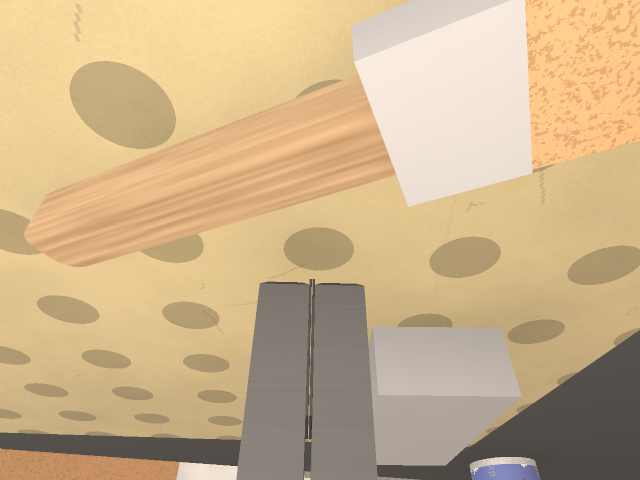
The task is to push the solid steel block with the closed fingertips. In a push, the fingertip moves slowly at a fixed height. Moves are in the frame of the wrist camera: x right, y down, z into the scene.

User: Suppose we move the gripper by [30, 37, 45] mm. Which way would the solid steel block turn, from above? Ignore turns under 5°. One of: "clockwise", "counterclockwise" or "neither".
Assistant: neither
